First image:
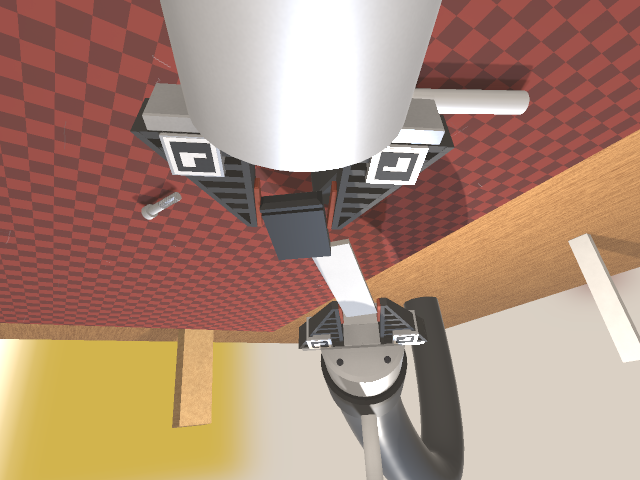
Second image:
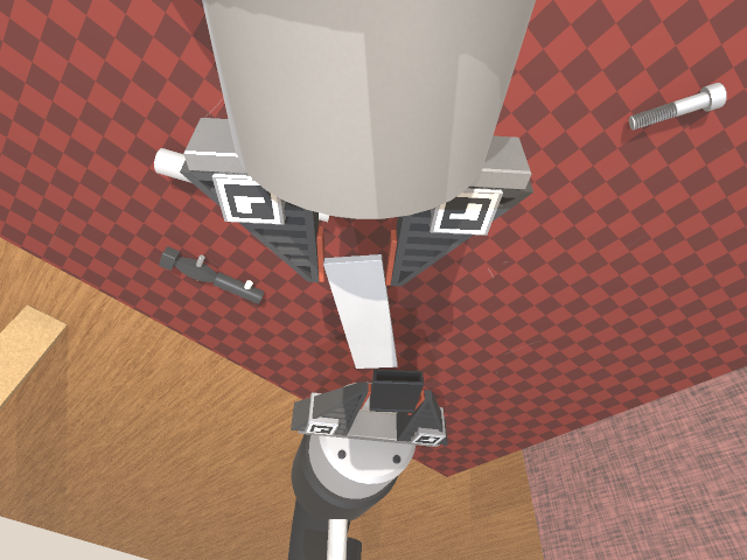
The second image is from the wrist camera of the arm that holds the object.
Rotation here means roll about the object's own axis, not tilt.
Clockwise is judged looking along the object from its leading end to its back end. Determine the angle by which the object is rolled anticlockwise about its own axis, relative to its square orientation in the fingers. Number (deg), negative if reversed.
0
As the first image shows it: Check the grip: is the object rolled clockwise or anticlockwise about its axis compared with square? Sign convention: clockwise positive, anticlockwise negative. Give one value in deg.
0
